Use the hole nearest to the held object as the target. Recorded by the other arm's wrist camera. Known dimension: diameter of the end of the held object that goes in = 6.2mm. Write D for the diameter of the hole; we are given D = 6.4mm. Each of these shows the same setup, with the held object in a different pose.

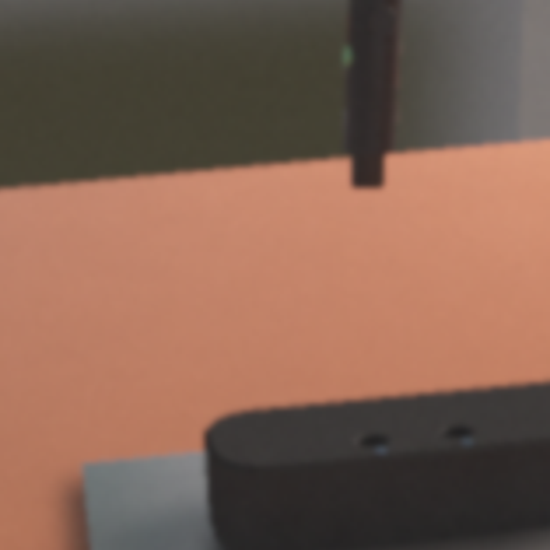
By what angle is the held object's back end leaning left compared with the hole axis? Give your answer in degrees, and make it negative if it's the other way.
-2.9

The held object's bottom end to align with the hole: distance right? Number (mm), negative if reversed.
0.9
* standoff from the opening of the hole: 49.0 mm

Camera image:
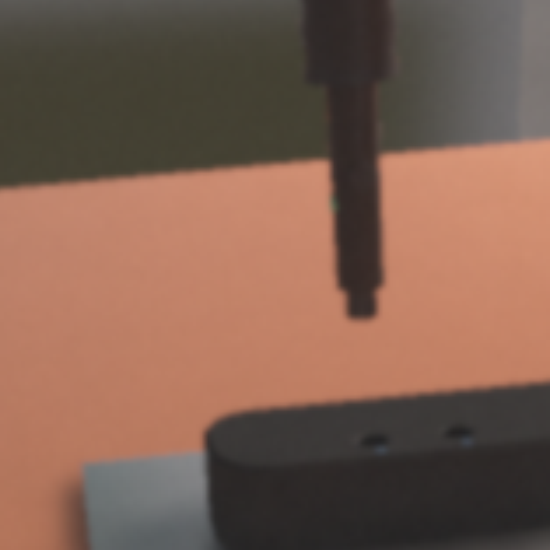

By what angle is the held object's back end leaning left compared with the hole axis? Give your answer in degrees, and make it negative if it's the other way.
2.1

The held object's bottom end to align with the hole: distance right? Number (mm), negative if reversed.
2.0
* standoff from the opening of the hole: 23.7 mm

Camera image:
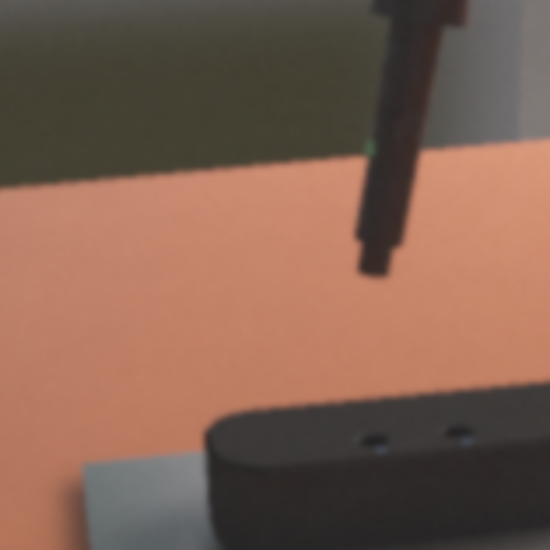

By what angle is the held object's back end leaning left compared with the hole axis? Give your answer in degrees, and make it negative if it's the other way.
-10.1

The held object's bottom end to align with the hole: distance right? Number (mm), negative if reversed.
0.0
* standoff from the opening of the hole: 33.5 mm
